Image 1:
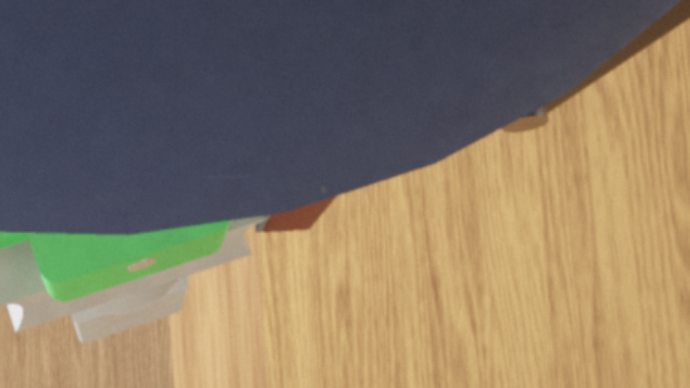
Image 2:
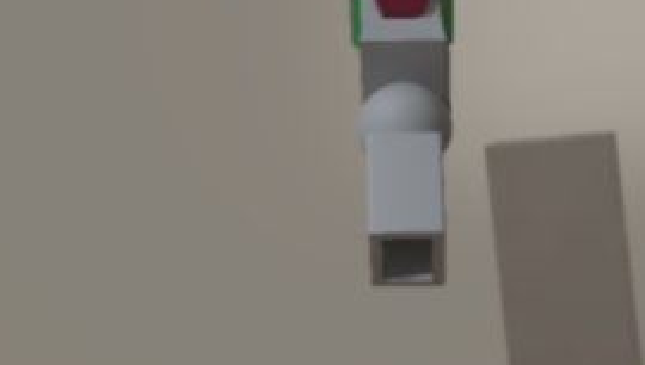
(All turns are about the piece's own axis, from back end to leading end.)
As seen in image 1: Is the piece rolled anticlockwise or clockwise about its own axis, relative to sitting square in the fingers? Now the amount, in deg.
15.0 deg anticlockwise

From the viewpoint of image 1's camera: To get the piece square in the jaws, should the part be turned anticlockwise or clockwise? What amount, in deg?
15.0 deg clockwise
